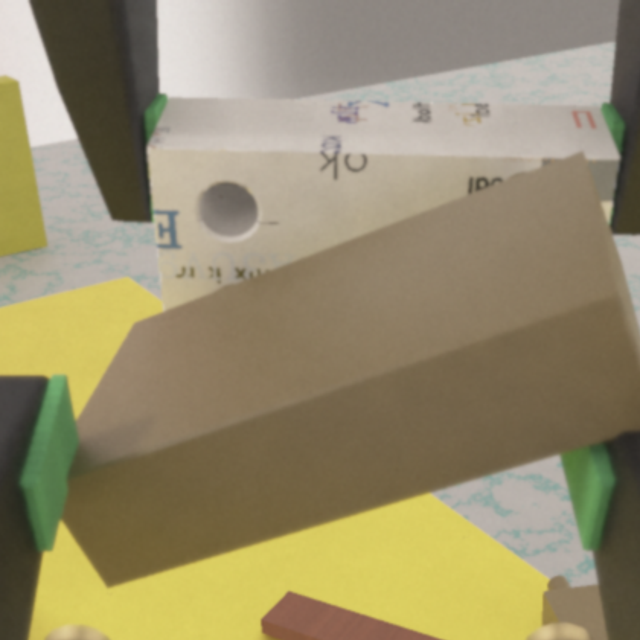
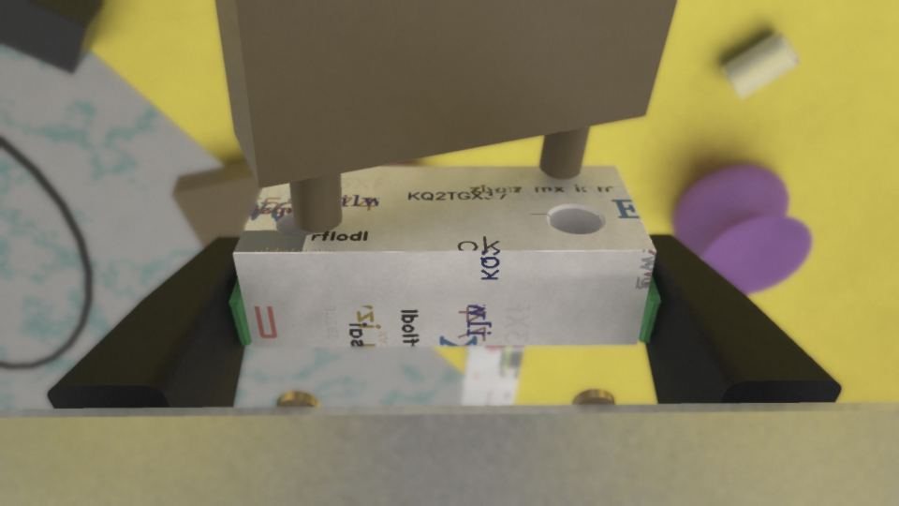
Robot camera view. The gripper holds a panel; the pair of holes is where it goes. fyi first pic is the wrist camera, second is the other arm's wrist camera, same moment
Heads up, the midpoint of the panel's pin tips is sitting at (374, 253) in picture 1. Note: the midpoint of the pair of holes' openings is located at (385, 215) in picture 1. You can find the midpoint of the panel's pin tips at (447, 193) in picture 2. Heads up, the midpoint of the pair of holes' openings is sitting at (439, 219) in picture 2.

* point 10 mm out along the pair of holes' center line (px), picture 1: (385, 248)
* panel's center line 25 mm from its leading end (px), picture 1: (358, 330)
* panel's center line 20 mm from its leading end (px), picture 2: (456, 85)
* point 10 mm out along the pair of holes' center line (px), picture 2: (438, 165)
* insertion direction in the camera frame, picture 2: [0.00, 0.83, 0.56]
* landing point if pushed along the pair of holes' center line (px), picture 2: (447, 204)
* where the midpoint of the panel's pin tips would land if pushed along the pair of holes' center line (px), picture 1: (374, 246)
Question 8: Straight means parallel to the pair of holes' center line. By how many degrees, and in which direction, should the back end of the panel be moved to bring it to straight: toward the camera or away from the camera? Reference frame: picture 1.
5.0°, away from the camera
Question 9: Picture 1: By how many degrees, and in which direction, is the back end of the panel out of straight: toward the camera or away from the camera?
5.0°, toward the camera
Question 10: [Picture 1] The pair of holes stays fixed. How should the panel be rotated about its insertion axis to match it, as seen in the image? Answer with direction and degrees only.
clockwise 25.3 degrees
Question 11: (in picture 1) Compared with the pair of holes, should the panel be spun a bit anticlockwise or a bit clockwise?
clockwise
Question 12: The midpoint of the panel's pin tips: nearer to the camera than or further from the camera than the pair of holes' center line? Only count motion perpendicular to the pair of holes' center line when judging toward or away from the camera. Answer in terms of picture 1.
further
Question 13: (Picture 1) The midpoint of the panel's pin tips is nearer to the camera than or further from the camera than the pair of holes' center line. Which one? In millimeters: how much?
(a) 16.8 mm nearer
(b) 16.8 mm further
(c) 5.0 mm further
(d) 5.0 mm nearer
c
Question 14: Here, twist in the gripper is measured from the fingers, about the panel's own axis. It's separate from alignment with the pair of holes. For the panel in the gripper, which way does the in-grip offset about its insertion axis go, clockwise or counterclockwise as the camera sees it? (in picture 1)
counterclockwise
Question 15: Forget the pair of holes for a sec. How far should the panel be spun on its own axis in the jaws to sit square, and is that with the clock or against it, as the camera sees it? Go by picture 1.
24.7 degrees with the clock
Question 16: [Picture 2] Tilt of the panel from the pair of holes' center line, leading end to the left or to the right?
left
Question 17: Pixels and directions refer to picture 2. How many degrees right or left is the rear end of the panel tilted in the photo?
4.0° right.
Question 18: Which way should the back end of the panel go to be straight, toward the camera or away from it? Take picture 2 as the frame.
Away from the camera, by 5.0°.
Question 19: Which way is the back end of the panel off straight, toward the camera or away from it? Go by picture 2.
Toward the camera, by 5.0°.
